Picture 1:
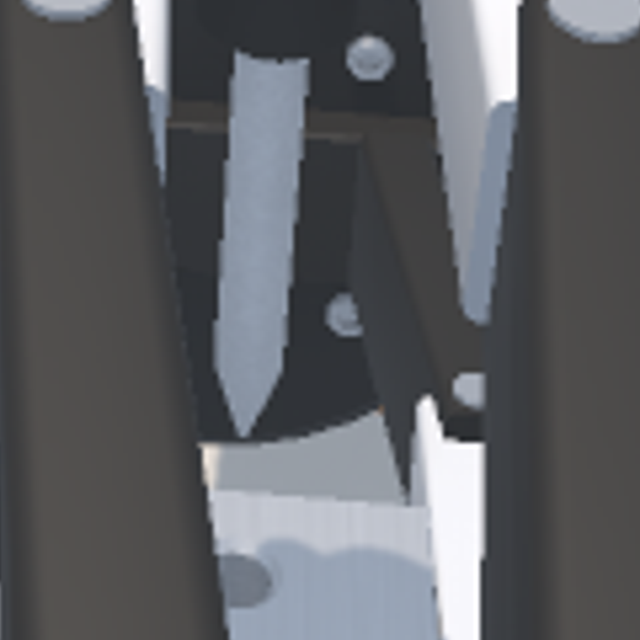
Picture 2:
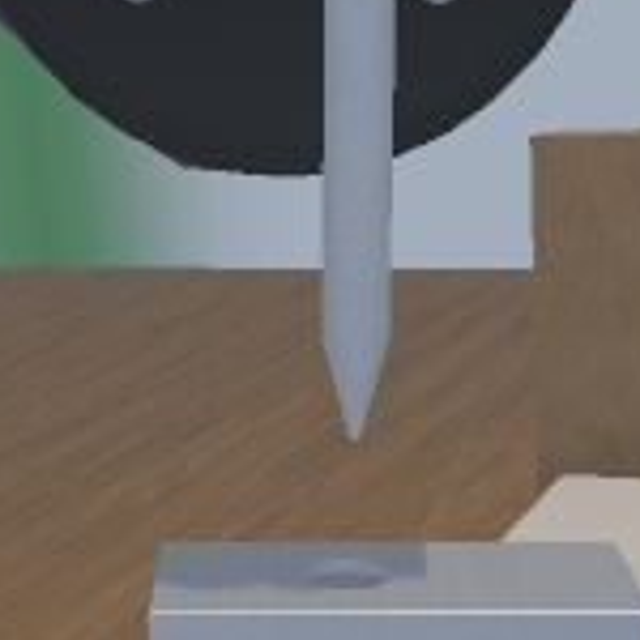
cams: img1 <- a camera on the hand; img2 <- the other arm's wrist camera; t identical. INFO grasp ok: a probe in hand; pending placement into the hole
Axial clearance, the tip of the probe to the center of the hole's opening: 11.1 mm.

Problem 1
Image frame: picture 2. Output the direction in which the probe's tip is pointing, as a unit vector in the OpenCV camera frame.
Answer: [0.00, 0.97, 0.23]

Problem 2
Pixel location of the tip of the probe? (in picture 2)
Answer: (354, 438)

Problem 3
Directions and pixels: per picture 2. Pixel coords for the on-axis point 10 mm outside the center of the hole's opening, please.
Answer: (350, 446)

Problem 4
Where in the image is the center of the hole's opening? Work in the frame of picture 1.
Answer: (236, 572)

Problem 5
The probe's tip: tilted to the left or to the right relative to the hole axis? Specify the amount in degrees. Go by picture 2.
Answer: 0°

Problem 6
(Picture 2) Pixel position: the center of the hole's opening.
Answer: (348, 573)

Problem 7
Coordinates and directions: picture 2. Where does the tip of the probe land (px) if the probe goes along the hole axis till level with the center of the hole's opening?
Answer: (352, 582)

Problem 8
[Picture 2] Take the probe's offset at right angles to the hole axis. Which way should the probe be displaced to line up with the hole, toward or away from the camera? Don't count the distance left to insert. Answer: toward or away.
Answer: away

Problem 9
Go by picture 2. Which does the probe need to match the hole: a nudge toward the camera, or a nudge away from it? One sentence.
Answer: It needs a nudge away from the camera.

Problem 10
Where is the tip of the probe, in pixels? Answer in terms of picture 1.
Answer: (243, 433)

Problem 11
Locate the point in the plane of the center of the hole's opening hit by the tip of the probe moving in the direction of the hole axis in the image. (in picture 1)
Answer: (234, 552)

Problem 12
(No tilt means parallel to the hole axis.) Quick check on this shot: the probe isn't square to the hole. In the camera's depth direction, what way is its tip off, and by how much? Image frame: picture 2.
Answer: Toward the camera, 7°

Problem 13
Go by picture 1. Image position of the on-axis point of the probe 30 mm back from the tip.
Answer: (267, 117)

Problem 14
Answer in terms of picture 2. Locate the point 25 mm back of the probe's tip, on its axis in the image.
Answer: (358, 81)

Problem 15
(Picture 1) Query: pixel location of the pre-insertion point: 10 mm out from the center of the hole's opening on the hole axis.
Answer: (244, 464)
